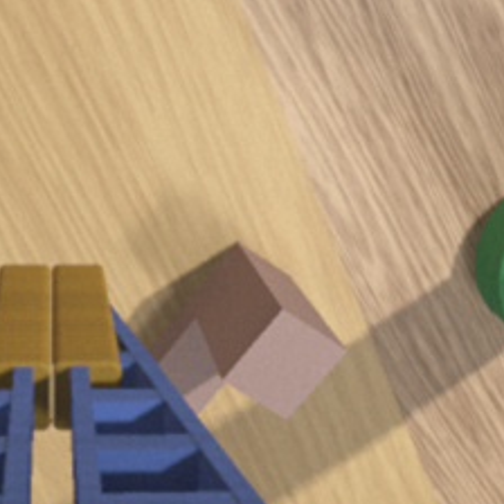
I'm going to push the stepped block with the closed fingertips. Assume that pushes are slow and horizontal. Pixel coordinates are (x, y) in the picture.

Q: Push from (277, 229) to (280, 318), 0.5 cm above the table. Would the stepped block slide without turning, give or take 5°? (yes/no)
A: no
